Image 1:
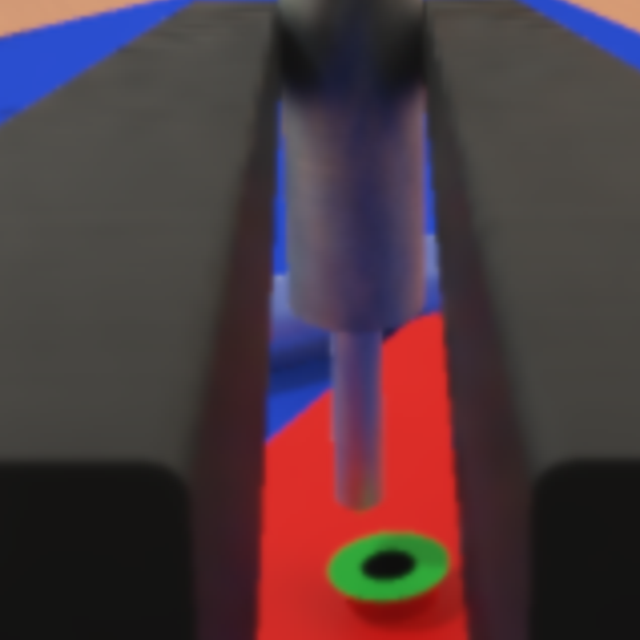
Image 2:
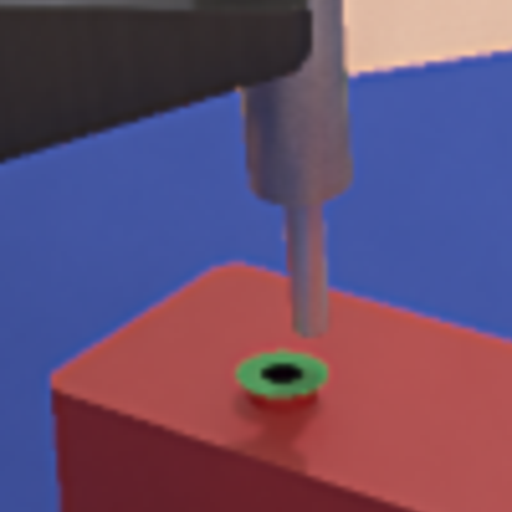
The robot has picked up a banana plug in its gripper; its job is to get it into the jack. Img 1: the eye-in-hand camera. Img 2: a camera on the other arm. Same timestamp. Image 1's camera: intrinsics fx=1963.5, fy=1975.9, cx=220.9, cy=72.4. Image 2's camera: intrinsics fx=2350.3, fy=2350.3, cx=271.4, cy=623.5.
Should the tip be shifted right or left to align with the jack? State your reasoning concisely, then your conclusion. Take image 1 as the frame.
Tip at (359, 501), jack at (388, 565)
Gap along the axis ≈ 4.1 mm
Pushed straight in, it lands at (365, 546)
Its miss has a component of 20.1 px left
Scale that way ≈ 12.58 px/mm
Offset = 20.1 / 12.58 = 1.6 mm
Answer: right
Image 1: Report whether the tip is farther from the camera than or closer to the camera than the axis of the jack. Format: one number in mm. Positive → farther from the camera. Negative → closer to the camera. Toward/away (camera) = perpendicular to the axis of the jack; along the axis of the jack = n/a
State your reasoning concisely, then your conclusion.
Image 1: tip at (359, 501), jack at (388, 565)
Image 2: tip at (312, 331), jack at (282, 374)
Let g be the gap along the axis, d the offset away from image 1's camera, and s the offset to the right in image 1
s ≈ -1.6 mm
In image 1 it looks 5.2 mm out along the axis: 0.85 g + 0.53 d = 5.2
In image 2 it looks 3.1 mm across the axis (right is positive): 1.0 d + 0.02 s = 3.1
Solving: g = 4.2 mm, d = 3.1 mm
Answer: +3.1
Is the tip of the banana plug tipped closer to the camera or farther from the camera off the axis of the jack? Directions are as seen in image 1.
farther
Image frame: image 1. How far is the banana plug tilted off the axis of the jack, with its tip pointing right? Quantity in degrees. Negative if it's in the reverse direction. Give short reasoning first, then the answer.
Tip at (359, 501)
30 mm back along its center line: (353, 155)
If it were straight, that would be at (310, 149)
The difference has a component of 41.7 px right
At about 13.41 px/mm, that's 41.7 / 13.41 = 3.1 mm
Its upper end leans asin(3.1 / 30) = 6° that way, so its tip points left
Answer: -6
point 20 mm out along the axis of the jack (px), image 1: (357, 334)
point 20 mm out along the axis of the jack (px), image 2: (280, 196)
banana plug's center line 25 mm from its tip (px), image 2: (295, 115)
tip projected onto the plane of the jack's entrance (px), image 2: (312, 366)
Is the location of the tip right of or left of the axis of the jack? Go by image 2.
right
